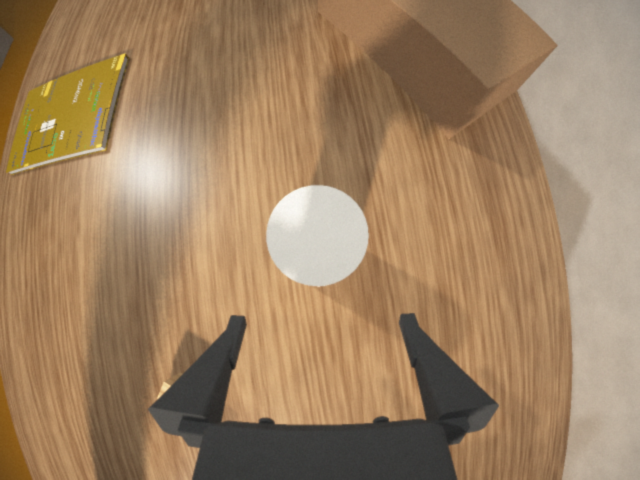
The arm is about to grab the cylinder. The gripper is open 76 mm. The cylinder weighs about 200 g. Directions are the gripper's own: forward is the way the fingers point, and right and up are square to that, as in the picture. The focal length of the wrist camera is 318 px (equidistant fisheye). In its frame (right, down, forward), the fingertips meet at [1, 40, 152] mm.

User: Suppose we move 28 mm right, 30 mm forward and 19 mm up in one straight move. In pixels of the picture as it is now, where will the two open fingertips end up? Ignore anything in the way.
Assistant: [303, 257] and [439, 255]

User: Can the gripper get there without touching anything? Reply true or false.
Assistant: false

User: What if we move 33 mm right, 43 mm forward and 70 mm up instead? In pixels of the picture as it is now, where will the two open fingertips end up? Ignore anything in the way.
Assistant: [311, 157] and [451, 160]

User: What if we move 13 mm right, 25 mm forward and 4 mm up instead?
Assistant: [276, 285] and [413, 282]

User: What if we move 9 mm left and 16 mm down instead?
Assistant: [233, 342] and [377, 342]
